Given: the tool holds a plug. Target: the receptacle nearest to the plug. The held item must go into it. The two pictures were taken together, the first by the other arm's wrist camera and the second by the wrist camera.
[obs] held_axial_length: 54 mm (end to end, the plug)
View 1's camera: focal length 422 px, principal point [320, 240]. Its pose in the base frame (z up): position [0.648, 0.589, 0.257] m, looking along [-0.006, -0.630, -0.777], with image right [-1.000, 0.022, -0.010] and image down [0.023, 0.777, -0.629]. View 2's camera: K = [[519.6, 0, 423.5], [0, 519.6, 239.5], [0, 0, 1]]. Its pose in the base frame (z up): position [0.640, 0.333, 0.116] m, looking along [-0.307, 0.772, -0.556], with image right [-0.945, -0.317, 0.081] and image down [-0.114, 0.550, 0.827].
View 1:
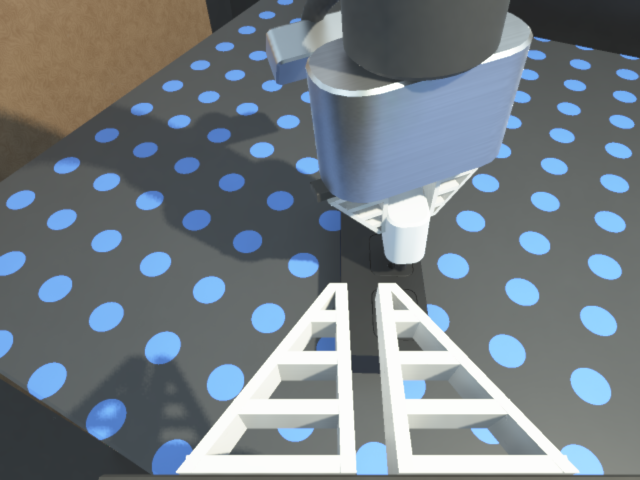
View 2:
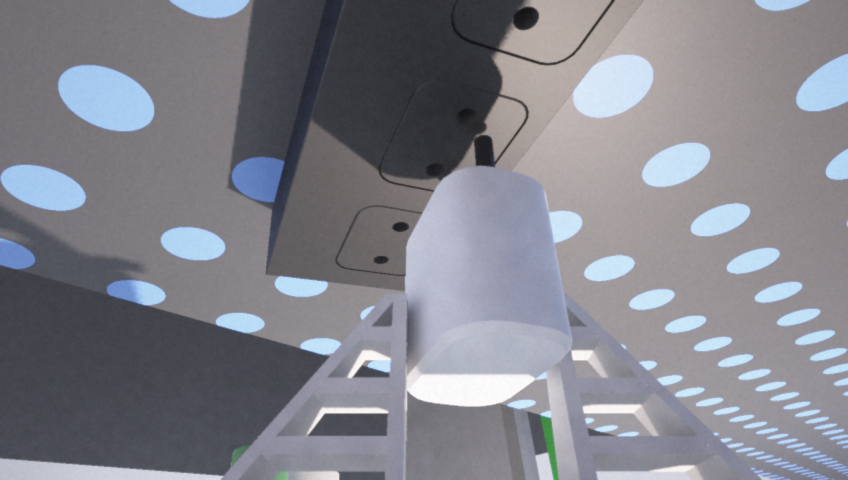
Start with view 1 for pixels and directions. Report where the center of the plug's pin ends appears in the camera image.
[400, 256]
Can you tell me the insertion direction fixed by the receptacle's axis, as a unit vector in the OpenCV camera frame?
[0.01, 0.63, 0.78]
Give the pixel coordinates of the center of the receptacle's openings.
[390, 254]
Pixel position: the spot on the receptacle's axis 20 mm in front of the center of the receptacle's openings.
[394, 235]
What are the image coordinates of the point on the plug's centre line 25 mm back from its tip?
[402, 232]
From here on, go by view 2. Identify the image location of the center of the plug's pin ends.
[467, 166]
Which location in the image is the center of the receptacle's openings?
[450, 144]
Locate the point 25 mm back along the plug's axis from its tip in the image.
[473, 248]
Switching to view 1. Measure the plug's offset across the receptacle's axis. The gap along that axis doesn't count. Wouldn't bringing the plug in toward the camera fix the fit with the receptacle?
No
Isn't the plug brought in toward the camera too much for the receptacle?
Yes
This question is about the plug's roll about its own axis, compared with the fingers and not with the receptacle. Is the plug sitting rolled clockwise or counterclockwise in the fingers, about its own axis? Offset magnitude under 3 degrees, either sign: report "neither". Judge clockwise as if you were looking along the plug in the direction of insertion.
clockwise
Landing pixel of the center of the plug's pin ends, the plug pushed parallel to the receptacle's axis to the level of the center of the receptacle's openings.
[400, 258]
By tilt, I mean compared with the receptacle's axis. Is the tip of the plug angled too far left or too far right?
Too far right
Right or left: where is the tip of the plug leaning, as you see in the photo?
right
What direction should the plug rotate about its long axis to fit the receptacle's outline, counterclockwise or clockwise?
clockwise
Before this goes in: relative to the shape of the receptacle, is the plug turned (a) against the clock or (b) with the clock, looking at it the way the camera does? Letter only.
a
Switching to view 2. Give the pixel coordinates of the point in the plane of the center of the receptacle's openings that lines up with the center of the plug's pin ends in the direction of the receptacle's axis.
[466, 159]
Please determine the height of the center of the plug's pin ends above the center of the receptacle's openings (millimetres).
2
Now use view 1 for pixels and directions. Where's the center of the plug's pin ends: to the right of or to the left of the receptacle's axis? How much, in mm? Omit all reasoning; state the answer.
7 mm right
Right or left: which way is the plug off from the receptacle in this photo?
It's off to the right.
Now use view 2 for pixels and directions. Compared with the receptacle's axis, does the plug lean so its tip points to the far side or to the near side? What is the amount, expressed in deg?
2.6 degrees to the far side
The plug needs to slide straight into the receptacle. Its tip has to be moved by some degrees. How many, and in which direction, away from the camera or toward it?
2.6 degrees, toward the camera.
